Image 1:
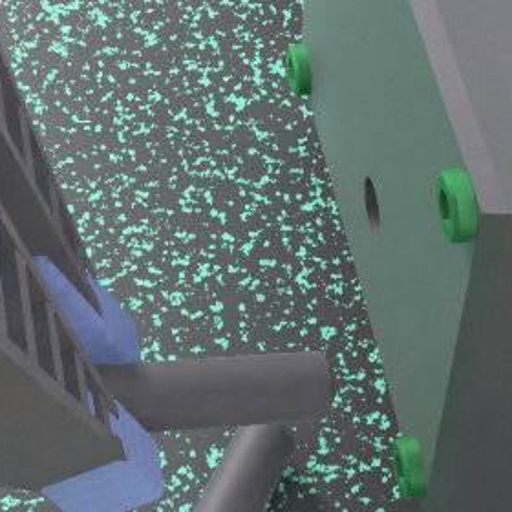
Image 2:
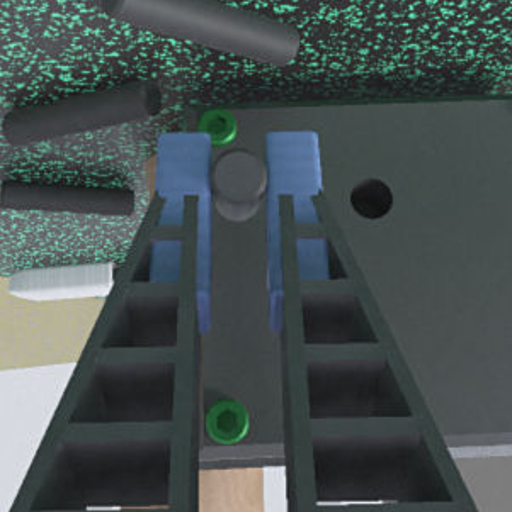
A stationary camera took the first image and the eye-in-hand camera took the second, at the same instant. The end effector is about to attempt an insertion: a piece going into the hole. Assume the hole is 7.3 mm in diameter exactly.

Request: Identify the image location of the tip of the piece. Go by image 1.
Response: (325, 385)
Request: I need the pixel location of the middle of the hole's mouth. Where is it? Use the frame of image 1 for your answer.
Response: (372, 207)
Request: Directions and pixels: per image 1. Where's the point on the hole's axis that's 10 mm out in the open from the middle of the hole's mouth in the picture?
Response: (287, 220)
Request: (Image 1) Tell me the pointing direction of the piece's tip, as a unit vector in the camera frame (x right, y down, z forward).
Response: [0.94, 0.01, 0.35]
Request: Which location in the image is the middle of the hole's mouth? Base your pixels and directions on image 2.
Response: (371, 198)
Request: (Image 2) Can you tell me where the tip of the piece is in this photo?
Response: (237, 198)
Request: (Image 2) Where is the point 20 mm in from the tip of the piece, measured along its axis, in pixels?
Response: (238, 186)
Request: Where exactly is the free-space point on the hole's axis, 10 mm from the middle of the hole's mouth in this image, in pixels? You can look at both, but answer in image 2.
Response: (380, 181)
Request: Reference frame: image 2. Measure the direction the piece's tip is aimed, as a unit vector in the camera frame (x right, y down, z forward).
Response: [-0.03, 0.12, 0.99]
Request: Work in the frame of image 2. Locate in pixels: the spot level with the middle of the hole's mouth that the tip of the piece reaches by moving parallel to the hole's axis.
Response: (237, 216)
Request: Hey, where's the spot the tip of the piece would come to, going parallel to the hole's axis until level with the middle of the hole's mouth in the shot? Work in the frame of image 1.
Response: (424, 367)
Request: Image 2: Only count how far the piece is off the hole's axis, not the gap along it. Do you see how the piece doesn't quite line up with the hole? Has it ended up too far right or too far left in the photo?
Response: It's ended up too far left.
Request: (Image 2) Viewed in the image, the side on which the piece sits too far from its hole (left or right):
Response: Left
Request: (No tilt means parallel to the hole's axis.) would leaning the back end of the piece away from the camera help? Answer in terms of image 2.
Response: yes
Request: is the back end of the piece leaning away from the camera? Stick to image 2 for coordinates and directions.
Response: no
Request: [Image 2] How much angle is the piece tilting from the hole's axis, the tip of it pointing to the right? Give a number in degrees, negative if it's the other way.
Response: -3
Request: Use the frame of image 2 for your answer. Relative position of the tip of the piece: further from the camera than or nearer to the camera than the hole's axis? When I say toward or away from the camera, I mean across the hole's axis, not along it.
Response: nearer
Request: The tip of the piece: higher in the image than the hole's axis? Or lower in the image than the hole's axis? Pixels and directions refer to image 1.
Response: lower
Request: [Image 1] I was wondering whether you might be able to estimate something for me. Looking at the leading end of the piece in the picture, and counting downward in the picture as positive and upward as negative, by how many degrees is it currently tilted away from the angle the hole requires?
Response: +6°
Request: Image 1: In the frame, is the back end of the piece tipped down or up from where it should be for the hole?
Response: up
